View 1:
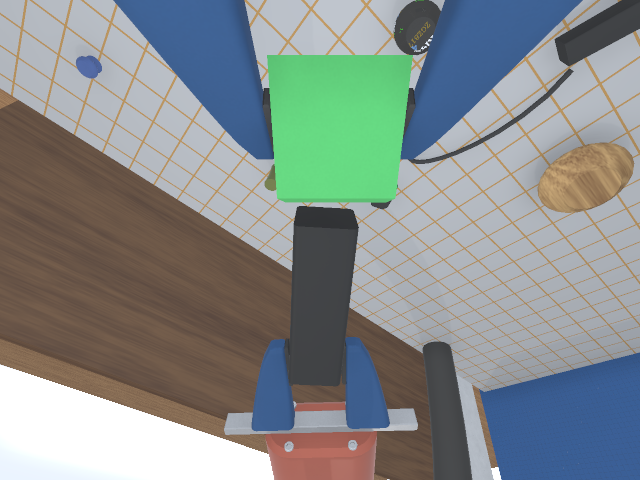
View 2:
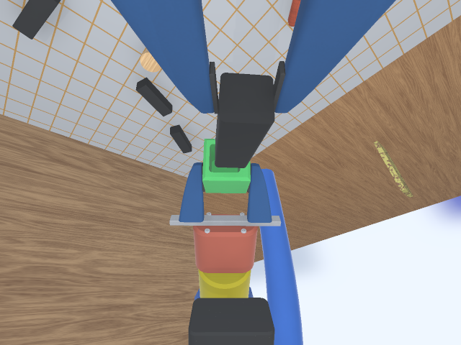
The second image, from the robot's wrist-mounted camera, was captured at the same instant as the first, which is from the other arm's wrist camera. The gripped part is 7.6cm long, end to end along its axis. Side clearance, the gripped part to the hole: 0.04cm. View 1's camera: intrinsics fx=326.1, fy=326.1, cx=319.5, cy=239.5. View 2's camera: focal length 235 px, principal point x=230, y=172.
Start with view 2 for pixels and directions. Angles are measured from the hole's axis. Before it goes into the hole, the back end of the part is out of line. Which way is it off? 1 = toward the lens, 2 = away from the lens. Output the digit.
1
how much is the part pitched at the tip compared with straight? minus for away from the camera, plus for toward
-6°
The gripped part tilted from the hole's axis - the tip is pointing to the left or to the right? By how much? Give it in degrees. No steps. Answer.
left, 4 degrees
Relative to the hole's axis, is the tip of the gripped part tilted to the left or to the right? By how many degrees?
left, 4 degrees
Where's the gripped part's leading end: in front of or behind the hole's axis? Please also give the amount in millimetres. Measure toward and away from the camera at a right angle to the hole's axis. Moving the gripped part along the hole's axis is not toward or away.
in front, 1 mm
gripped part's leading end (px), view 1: x=325, y=216
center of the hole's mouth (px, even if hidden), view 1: x=338, y=185
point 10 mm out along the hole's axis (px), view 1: x=337, y=210
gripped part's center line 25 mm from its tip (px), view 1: x=321, y=273
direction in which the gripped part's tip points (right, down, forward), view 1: [0.06, -0.91, -0.40]
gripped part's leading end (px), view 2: x=230, y=152
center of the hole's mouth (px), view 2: x=224, y=157
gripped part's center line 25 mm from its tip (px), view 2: x=234, y=140
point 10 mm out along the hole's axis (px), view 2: x=224, y=152
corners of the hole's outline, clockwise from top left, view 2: x=209, y=143, x=239, y=144, x=240, y=172, x=208, y=172
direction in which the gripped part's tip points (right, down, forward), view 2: [-0.09, 0.23, 0.97]
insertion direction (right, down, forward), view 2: [-0.03, 0.33, 0.94]
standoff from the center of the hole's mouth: 12 mm
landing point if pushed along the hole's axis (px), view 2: x=230, y=158
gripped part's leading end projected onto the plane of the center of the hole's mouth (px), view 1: x=326, y=186
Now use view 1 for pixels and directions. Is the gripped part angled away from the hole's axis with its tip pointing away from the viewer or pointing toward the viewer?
away
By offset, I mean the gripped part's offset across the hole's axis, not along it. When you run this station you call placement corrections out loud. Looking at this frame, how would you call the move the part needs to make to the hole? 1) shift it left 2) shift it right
2
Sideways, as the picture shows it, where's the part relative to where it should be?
Too far left
